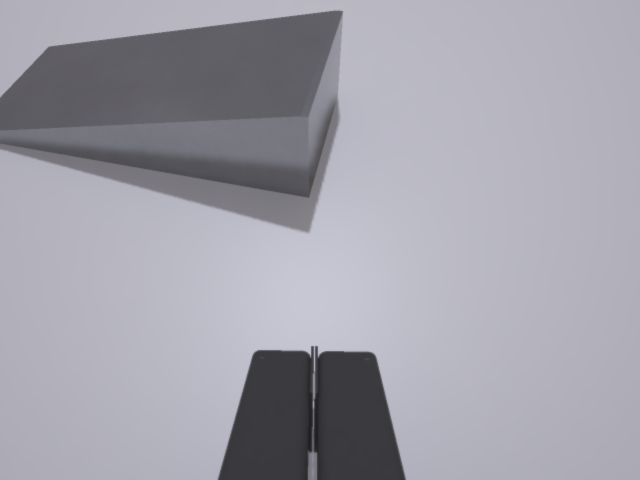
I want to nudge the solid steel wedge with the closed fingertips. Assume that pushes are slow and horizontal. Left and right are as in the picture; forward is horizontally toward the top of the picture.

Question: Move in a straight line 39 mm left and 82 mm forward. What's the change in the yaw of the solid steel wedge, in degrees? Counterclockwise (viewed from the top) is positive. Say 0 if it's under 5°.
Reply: 0
